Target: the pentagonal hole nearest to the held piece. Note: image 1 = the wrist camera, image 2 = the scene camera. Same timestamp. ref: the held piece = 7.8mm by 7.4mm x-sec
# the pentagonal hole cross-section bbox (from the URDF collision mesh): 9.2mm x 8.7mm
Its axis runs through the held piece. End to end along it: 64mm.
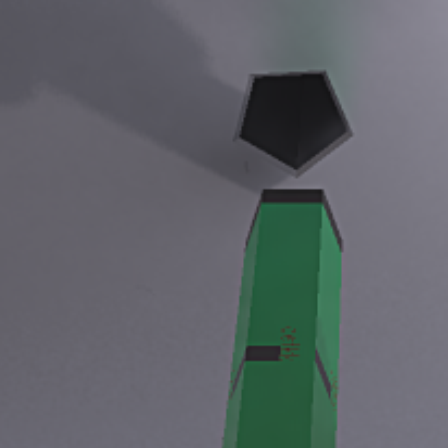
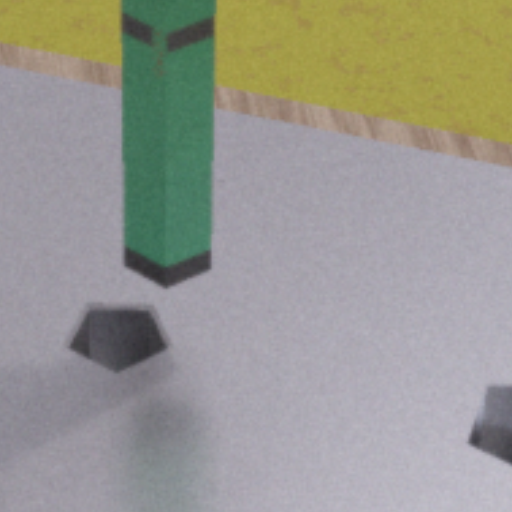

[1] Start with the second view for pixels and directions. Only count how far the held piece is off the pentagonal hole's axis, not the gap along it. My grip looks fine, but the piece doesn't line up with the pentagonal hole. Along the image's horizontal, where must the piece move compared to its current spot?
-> To the left of it.
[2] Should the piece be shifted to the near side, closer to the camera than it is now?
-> No
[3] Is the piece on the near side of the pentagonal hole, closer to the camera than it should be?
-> Yes
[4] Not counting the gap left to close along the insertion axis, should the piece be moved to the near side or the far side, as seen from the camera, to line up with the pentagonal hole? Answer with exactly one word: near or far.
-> far
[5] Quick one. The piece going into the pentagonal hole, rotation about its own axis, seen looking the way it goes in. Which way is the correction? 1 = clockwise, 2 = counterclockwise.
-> 2
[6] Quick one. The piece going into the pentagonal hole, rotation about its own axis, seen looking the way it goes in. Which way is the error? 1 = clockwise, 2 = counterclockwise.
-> 1
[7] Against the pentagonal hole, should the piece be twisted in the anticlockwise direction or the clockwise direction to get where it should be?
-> anticlockwise
